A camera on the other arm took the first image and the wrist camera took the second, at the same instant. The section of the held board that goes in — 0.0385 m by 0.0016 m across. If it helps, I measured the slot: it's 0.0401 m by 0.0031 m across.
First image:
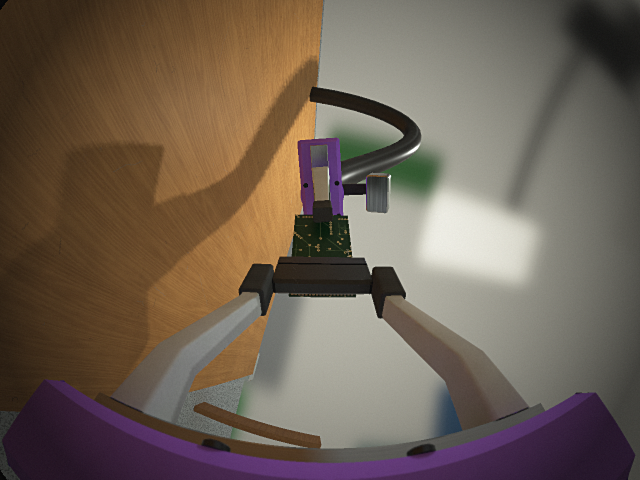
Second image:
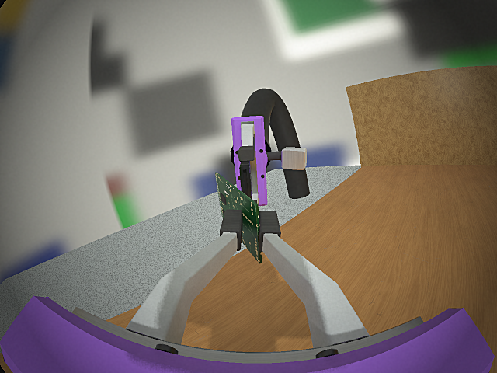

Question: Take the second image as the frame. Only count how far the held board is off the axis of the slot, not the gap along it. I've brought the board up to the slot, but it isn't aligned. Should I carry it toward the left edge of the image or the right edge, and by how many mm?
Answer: The right edge, 21.0 mm
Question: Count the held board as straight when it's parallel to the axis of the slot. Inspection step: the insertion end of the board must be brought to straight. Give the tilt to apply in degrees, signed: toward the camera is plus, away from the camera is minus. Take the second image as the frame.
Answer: 9°
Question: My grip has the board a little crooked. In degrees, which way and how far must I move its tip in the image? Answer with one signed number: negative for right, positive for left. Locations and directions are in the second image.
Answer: -26°
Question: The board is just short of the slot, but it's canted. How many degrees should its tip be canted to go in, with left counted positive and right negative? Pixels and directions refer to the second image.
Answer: -26°
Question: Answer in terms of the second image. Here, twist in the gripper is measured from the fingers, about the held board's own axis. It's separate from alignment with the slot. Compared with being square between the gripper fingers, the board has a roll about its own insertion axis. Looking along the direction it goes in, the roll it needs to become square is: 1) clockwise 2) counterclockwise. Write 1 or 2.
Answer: 1
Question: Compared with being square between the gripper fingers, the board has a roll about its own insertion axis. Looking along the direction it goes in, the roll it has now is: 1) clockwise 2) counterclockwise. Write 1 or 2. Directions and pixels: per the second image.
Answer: 2
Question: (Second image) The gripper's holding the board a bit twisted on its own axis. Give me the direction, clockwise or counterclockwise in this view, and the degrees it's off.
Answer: Counterclockwise, 7°
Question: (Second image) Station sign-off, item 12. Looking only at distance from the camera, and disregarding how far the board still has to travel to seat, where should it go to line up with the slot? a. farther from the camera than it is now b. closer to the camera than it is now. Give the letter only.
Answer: b
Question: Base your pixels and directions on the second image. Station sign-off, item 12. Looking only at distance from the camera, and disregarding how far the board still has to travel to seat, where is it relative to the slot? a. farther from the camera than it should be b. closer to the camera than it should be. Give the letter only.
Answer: a
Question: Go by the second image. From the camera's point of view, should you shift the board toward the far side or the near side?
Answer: The near side
